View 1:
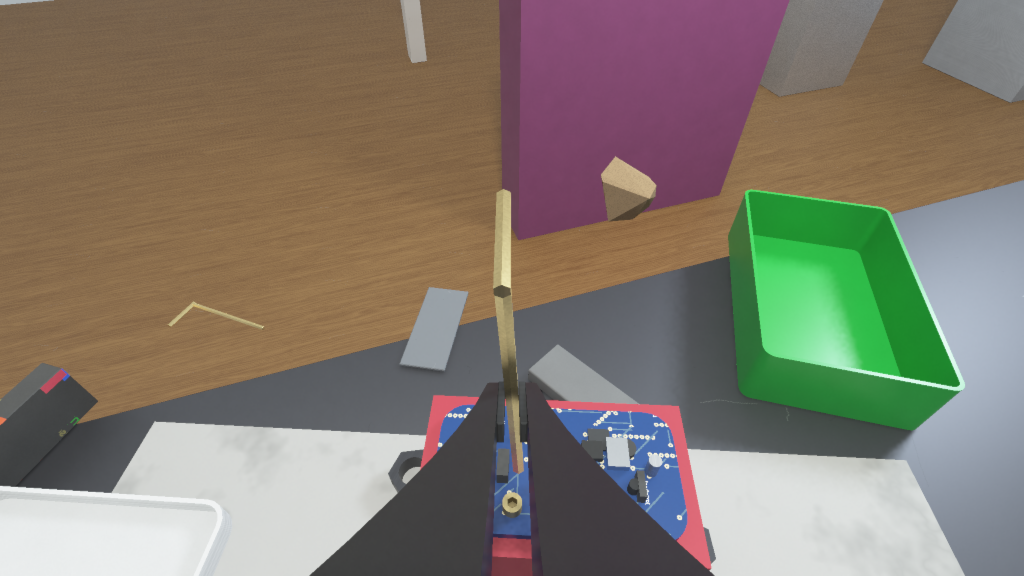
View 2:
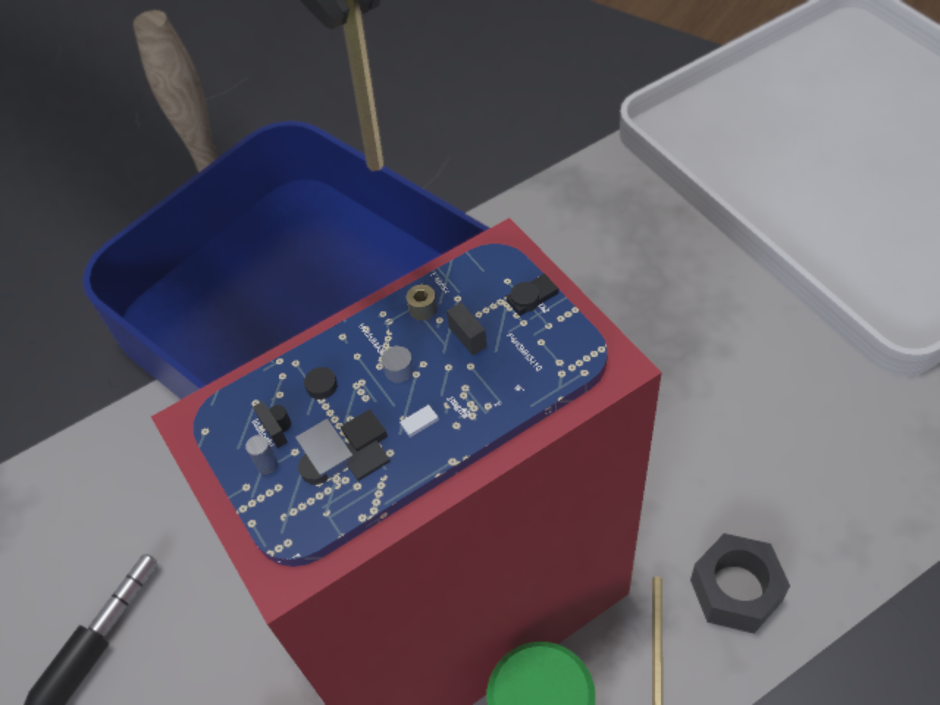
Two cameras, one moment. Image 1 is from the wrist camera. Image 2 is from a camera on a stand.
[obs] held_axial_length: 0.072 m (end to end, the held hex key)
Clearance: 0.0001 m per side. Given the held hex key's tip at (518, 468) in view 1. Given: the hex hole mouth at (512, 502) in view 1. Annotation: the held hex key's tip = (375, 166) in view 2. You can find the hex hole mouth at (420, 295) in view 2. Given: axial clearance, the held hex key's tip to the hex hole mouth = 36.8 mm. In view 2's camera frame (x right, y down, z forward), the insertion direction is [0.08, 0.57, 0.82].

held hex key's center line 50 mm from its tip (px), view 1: (508, 357)
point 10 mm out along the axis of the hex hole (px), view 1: (512, 489)
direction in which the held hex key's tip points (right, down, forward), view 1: [0.05, 0.69, 0.72]
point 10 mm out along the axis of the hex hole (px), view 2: (414, 266)
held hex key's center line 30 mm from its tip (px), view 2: (354, 33)
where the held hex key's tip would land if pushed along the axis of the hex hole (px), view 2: (401, 285)
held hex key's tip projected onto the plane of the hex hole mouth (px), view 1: (517, 518)

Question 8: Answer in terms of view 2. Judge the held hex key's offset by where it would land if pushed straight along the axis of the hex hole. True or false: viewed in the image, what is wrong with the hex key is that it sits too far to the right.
False

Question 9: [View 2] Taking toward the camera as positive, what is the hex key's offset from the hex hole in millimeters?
-4 mm
